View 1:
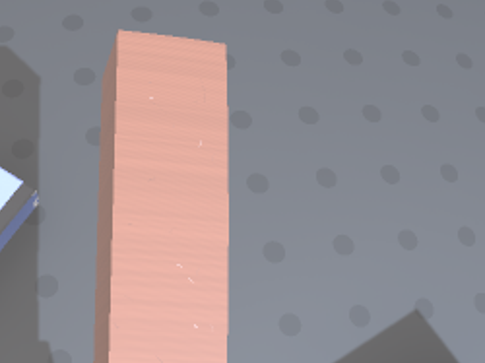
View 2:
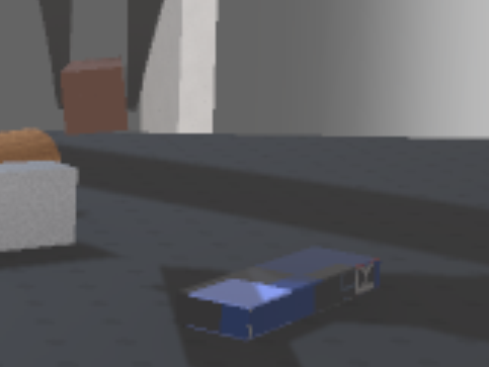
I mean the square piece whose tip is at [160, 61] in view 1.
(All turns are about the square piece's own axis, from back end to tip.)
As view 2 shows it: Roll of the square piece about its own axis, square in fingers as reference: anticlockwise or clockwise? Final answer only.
anticlockwise

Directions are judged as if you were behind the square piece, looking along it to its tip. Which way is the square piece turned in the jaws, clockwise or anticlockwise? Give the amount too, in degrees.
clockwise, 6.9°

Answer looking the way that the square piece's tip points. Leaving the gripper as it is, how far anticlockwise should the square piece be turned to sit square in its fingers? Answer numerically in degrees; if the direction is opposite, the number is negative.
6.9

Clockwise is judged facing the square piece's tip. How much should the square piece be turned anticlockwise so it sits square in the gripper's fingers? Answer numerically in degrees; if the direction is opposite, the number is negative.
-6.9
